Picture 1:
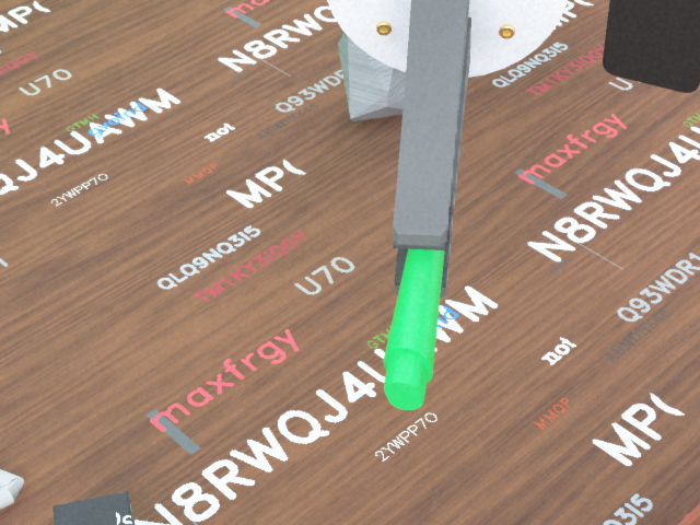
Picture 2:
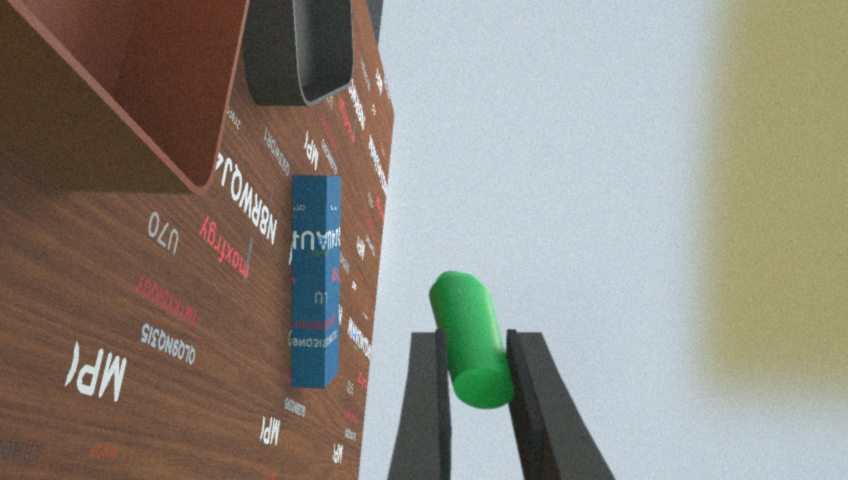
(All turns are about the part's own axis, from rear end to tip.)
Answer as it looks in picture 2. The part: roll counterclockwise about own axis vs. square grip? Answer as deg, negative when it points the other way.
-14
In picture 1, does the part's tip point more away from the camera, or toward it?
toward
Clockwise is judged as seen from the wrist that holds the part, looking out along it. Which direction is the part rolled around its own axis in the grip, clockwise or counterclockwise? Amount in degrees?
clockwise, 14°
